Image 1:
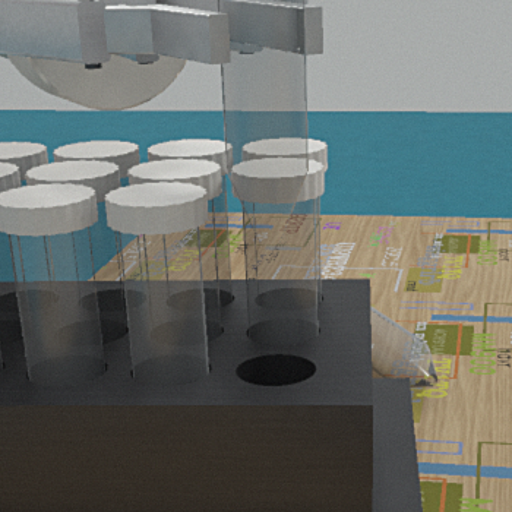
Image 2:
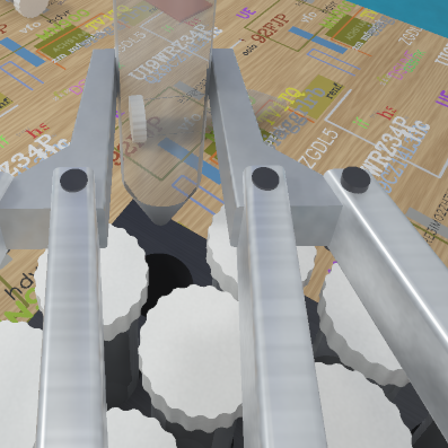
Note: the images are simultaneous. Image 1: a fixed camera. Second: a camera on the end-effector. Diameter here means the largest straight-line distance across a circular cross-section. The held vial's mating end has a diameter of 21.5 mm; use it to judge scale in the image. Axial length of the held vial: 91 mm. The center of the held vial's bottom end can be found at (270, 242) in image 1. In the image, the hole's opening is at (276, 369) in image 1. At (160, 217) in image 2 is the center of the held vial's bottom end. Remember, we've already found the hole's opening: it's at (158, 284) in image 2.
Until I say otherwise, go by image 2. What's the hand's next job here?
It's lined up and straight, so guide it straight in.
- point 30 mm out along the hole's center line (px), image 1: (271, 268)
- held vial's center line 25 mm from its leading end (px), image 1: (266, 148)
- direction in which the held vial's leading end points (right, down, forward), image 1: [0.02, 0.91, 0.42]
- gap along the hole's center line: 37 mm
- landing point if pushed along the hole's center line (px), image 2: (159, 285)
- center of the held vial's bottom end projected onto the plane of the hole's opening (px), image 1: (275, 369)
